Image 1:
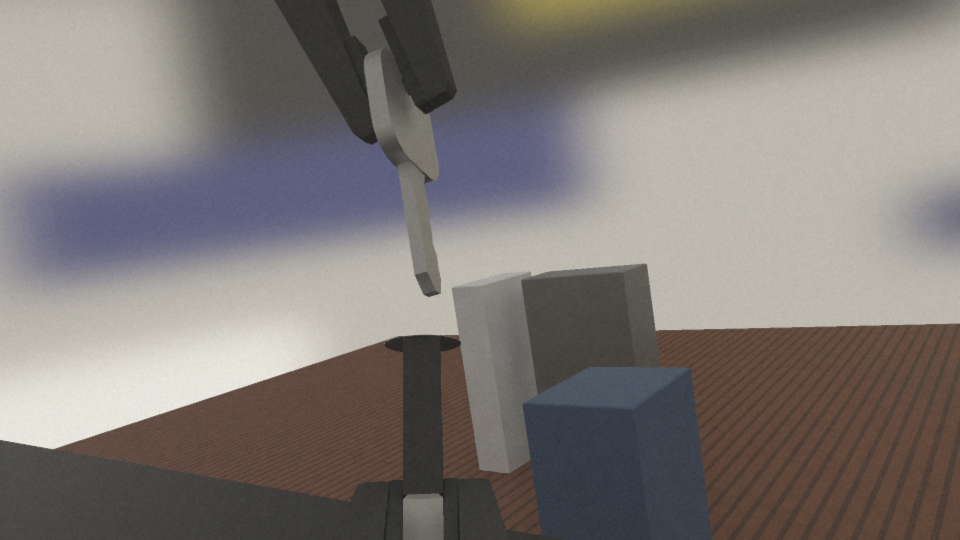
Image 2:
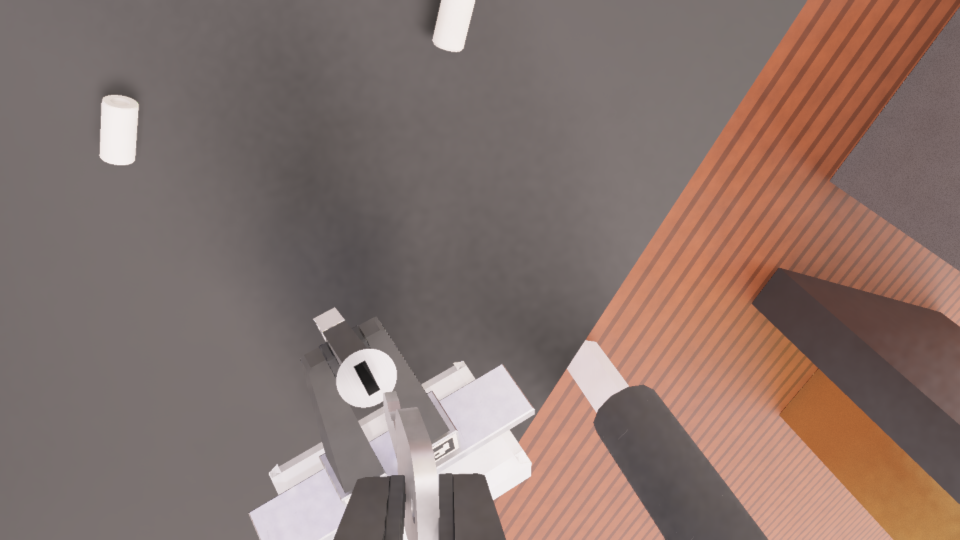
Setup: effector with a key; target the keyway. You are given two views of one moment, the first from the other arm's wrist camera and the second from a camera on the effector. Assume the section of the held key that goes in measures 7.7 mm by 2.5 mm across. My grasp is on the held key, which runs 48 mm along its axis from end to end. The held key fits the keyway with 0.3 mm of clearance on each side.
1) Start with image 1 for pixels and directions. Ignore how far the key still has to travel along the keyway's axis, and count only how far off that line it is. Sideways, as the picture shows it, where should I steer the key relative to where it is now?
Further left
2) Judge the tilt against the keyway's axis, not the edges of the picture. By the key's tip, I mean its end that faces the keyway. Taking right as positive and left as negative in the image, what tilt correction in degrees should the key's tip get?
-8°
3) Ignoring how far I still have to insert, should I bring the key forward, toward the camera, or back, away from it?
I should bring it back.
